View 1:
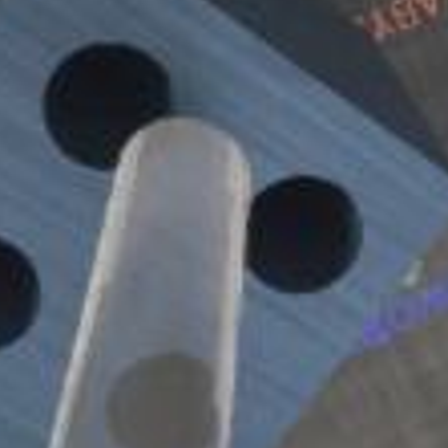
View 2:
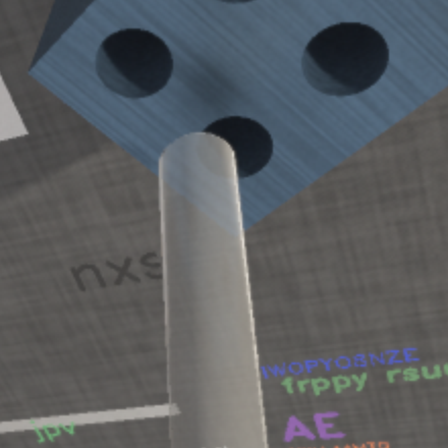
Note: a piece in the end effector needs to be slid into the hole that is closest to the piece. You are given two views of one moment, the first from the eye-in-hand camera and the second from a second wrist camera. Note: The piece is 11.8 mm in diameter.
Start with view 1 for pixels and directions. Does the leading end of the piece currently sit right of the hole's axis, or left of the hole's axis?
right
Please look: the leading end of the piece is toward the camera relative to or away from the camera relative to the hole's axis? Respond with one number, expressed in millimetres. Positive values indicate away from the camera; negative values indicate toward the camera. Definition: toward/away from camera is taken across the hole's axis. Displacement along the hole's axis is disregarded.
4.8
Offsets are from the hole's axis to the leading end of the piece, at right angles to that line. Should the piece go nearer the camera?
Yes
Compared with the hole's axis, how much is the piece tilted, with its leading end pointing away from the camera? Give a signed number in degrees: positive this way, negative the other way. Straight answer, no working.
2
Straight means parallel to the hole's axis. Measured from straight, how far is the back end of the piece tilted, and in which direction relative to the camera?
2°, toward the camera
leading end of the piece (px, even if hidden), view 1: (184, 177)
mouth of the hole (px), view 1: (110, 107)
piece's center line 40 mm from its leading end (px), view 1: (153, 370)
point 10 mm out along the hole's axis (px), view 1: (120, 144)
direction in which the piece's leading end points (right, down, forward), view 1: [-0.08, -0.48, 0.87]
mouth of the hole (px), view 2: (234, 148)
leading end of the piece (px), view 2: (196, 160)
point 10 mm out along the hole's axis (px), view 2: (228, 186)
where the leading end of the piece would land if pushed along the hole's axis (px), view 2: (202, 125)
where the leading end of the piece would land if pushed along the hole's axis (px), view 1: (173, 143)
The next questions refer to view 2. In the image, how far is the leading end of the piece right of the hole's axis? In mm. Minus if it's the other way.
-5.7
